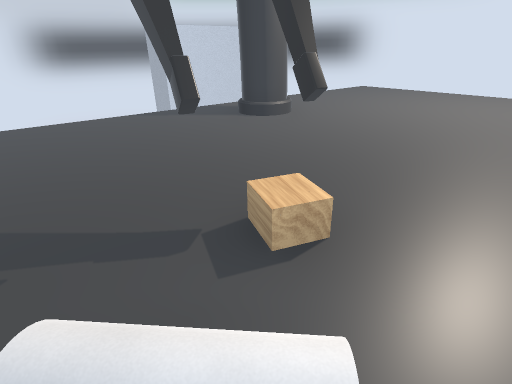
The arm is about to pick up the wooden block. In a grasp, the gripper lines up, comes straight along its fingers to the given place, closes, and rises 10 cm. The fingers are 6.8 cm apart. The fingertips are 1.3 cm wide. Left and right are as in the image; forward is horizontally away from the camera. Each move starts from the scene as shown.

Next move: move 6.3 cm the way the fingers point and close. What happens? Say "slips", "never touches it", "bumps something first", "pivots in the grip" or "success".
success

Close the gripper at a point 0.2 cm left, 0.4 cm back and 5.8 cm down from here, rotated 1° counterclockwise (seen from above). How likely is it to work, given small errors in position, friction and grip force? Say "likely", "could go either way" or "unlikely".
unlikely

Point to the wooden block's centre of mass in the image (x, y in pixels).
(286, 208)

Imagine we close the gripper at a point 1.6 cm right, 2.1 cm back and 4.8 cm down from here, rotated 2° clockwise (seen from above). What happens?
It's held firmly, and lifts cleanly.

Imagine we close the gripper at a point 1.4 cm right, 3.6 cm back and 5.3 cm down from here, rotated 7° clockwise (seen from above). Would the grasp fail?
No.

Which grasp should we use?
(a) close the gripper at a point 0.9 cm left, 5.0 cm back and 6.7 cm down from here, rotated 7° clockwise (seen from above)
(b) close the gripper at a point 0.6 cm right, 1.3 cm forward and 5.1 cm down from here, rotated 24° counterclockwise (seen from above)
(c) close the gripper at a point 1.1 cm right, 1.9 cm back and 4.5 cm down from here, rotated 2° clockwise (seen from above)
(c)
